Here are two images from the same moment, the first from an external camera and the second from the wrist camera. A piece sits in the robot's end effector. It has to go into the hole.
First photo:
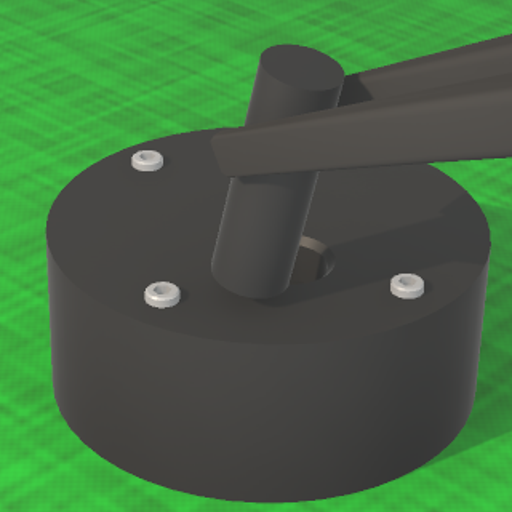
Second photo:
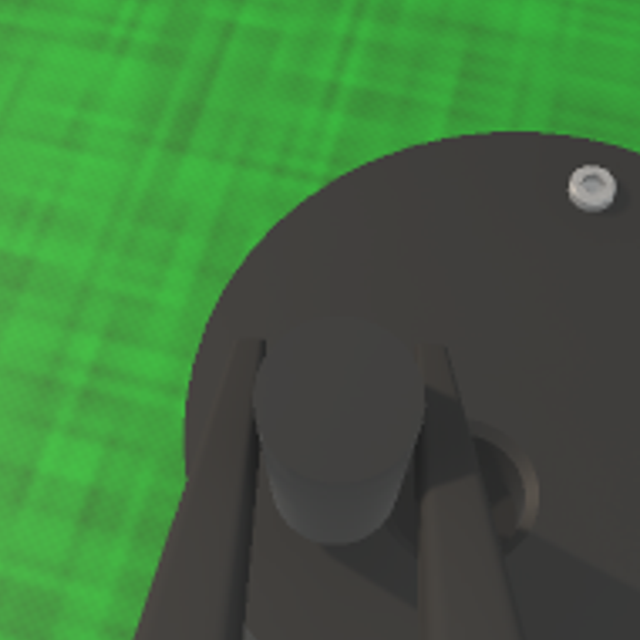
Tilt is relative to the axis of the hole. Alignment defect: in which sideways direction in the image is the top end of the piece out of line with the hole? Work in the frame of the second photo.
Right
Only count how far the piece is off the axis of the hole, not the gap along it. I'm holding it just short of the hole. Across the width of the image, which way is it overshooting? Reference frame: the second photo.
To the left.
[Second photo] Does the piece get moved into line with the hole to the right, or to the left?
right
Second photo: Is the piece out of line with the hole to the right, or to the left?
left
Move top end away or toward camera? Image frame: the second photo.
away
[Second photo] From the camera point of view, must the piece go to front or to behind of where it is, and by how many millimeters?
To behind, 2.3 mm
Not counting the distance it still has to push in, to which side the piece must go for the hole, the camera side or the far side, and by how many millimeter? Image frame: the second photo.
To the far side, 2.3 mm.
